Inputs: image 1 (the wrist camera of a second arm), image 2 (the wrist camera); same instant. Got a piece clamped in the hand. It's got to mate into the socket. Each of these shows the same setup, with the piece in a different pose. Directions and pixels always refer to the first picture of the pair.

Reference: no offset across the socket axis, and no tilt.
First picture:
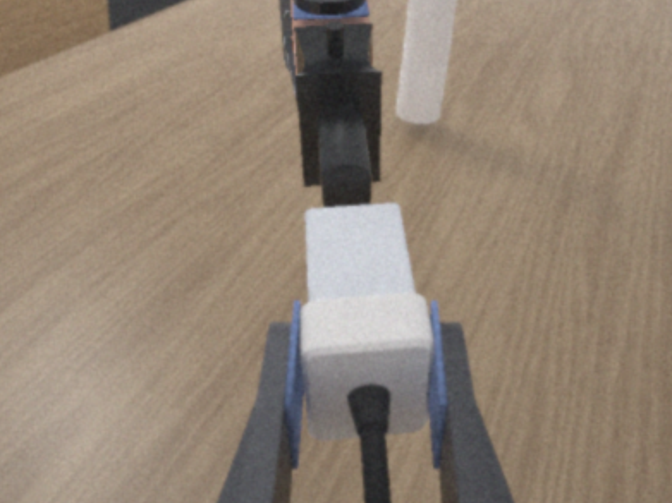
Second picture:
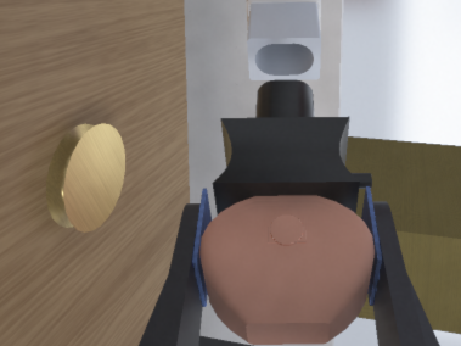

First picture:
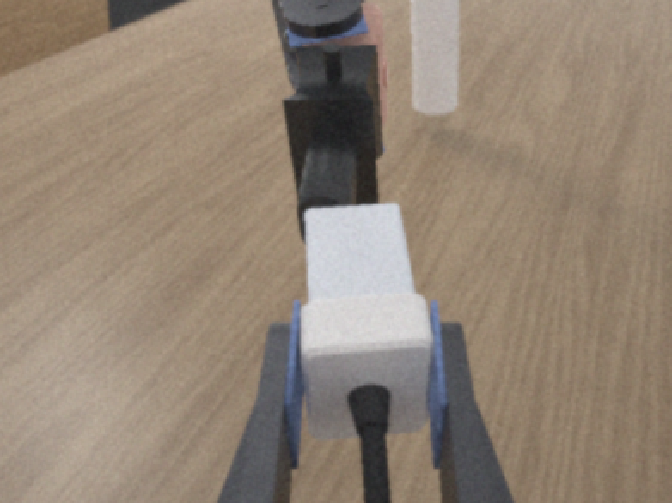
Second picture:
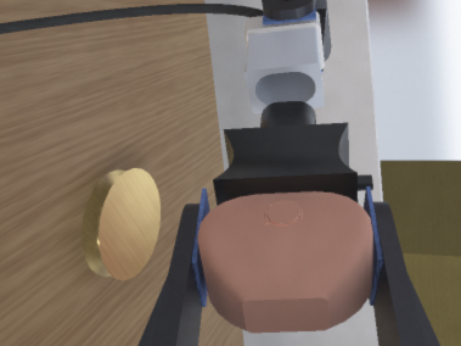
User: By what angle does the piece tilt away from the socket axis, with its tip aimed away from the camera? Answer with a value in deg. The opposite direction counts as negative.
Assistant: 0
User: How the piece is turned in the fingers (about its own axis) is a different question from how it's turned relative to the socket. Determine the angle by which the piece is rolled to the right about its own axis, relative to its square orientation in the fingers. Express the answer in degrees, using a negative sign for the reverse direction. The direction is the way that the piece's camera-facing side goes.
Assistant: 4
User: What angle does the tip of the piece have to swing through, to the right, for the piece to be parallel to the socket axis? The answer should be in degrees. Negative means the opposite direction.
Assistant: 9
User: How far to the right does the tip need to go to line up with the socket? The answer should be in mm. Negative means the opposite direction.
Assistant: 5.6
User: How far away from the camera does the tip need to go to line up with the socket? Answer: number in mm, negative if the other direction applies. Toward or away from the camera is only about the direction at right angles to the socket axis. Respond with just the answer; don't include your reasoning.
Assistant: 0.4
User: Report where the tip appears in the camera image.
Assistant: [324, 226]
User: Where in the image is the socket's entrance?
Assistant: [353, 249]
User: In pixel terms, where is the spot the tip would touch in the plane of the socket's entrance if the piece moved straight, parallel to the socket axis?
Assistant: [326, 250]
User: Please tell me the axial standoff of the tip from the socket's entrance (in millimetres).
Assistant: 6.9

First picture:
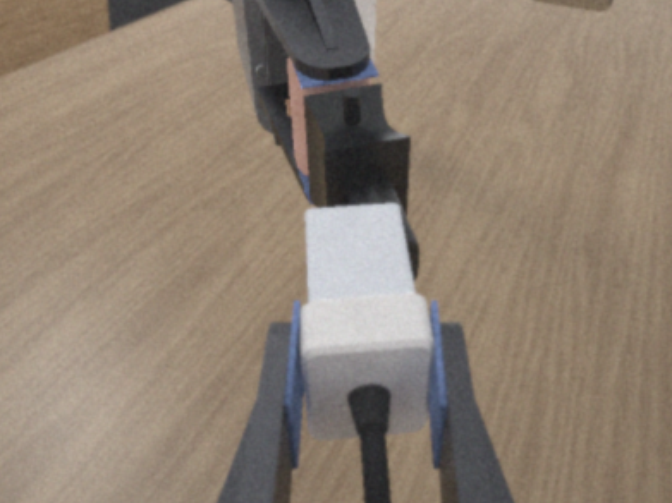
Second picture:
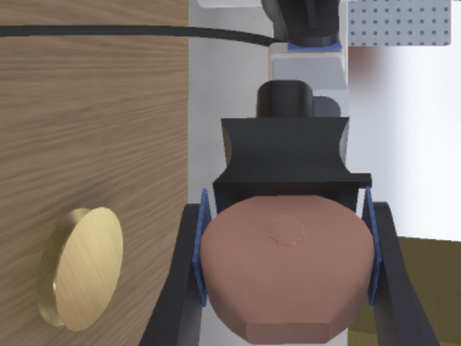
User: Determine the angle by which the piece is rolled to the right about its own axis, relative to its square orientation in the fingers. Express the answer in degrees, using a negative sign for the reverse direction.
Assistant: 0
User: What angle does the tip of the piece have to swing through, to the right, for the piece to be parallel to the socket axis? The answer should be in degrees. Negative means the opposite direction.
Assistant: -10
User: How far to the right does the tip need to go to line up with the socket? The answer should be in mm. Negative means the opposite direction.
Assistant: -8.2
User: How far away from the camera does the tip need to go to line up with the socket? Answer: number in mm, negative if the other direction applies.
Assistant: -9.1
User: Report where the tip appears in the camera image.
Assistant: [395, 268]
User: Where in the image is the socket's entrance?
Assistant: [353, 249]
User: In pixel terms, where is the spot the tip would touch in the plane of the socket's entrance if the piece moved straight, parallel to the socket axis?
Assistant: [396, 272]
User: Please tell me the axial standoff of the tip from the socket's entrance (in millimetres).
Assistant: 1.2

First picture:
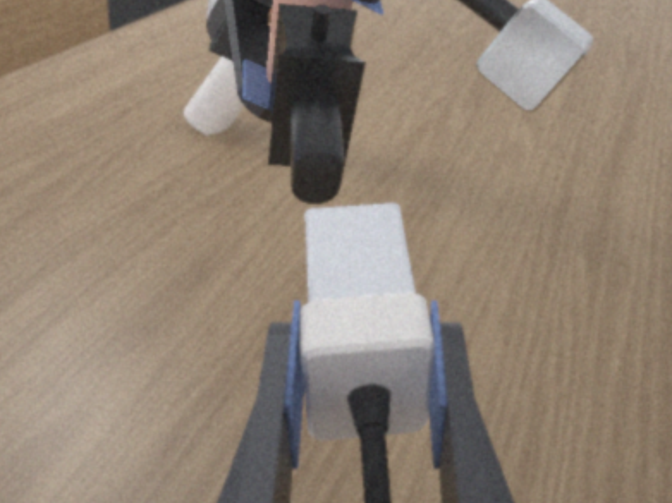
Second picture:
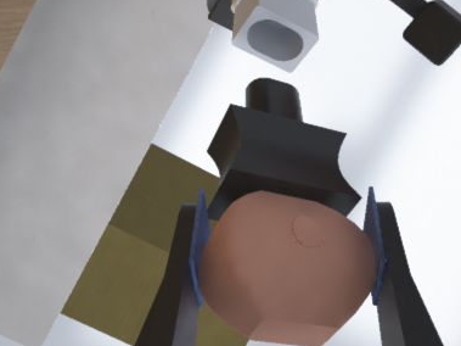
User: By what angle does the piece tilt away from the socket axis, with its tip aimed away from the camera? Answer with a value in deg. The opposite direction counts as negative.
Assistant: 4
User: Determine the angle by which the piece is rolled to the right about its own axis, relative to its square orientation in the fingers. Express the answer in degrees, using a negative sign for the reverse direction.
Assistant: -24
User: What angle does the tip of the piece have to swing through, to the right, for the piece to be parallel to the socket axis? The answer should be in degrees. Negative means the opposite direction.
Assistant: 0
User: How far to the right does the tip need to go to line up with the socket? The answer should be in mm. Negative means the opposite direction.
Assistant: 6.3
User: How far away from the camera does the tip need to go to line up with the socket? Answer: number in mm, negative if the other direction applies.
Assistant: 2.8
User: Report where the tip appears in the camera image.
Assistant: [317, 179]
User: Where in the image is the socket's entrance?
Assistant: [353, 249]
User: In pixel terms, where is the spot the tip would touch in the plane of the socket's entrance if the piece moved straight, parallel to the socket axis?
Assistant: [321, 243]
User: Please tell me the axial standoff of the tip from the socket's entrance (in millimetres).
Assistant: 19.0

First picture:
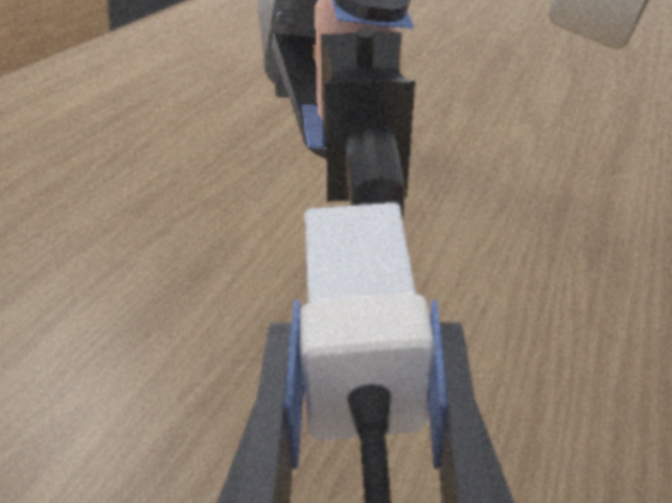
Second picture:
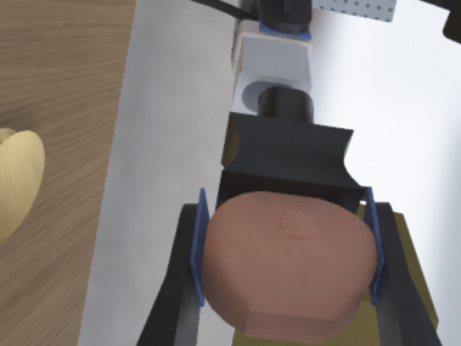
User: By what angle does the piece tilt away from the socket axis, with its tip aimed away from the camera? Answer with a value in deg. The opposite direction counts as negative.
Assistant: -1
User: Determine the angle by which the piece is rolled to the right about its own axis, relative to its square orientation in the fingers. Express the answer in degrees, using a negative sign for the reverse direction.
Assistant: -12
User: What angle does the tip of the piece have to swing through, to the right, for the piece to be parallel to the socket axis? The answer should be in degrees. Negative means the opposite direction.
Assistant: 0
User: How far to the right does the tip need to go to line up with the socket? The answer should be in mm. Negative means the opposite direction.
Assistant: -6.4
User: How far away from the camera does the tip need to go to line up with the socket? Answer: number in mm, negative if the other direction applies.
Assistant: 3.0
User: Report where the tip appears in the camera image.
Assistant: [378, 207]
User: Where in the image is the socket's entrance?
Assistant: [353, 249]
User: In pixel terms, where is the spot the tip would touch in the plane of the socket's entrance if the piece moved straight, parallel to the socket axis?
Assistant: [382, 235]
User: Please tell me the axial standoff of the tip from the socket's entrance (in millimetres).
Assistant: 7.8
